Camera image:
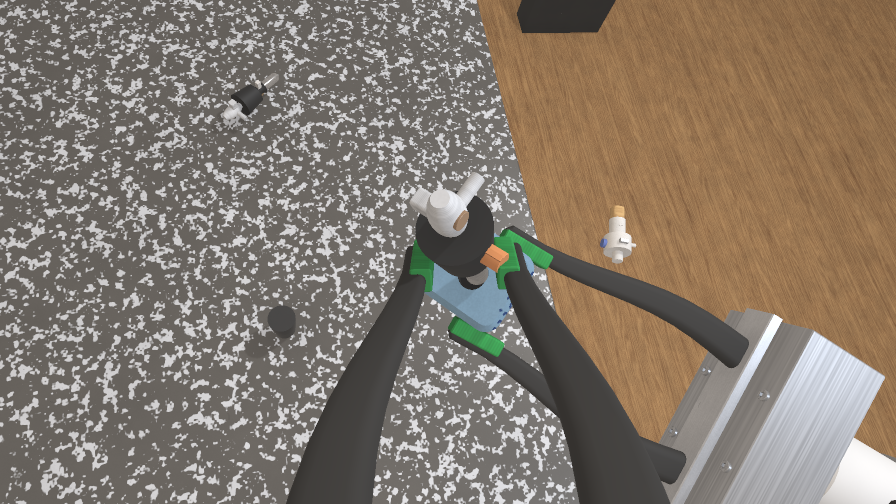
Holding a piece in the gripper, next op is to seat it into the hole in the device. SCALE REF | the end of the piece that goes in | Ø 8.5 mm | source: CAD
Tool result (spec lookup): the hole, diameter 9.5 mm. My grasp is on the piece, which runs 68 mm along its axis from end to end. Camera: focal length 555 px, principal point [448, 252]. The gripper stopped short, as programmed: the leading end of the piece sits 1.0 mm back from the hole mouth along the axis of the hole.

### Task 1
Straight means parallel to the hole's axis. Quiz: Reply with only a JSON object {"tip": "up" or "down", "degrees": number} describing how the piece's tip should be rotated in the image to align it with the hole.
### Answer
{"tip": "up", "degrees": 13}

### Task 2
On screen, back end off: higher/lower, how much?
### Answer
Higher, 13°

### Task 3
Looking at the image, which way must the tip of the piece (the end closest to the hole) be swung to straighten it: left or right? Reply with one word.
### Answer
left

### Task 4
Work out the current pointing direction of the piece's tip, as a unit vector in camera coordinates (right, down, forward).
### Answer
[0.19, 0.32, 0.93]

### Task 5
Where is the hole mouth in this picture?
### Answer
[471, 275]

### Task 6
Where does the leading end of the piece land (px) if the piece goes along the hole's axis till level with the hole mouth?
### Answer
[477, 275]

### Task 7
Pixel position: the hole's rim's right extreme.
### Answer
[484, 275]

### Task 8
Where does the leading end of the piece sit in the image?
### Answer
[477, 275]
